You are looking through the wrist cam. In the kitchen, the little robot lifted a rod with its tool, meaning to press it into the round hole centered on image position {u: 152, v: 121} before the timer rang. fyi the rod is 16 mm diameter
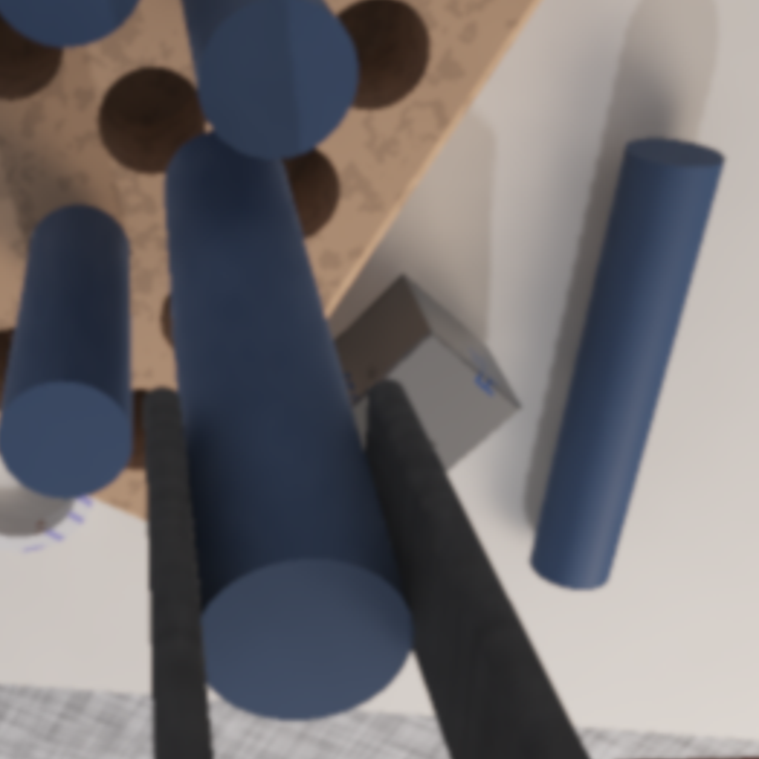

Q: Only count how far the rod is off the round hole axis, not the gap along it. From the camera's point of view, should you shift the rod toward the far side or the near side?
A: The near side

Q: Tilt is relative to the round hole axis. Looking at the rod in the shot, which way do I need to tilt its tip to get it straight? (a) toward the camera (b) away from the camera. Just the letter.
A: b

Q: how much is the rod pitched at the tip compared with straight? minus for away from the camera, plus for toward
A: +3°

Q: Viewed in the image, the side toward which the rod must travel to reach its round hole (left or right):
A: Left

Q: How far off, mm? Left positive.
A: -8.7 mm
